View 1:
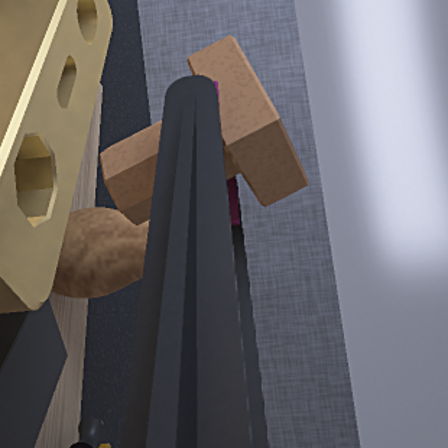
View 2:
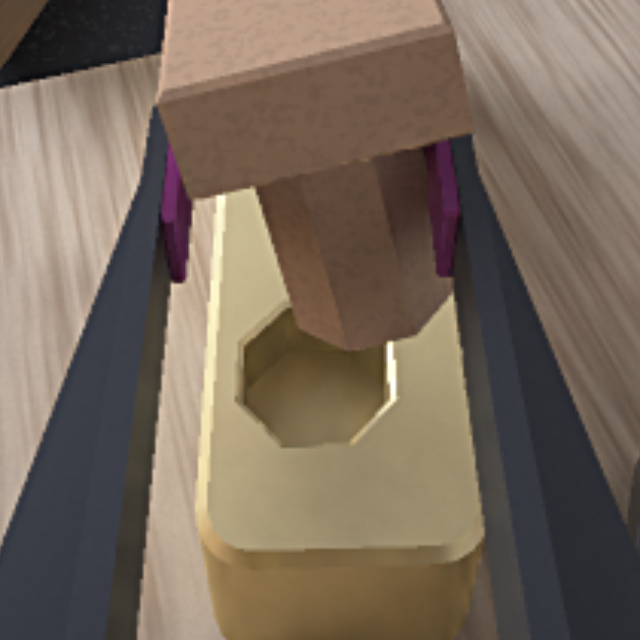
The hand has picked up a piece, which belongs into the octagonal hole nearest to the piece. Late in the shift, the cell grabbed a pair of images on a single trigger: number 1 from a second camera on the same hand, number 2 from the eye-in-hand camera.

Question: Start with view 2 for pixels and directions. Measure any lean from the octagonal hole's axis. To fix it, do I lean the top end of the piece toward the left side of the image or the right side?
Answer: Right side
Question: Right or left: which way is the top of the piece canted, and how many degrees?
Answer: Left, 13 degrees
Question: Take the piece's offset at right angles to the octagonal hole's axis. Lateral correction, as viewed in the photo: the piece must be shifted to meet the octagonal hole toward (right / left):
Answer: Left
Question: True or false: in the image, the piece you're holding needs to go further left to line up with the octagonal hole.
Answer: True
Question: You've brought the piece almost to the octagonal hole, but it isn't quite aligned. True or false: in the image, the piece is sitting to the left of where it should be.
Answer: False
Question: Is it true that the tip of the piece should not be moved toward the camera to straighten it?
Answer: Yes
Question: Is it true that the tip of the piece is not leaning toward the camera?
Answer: No
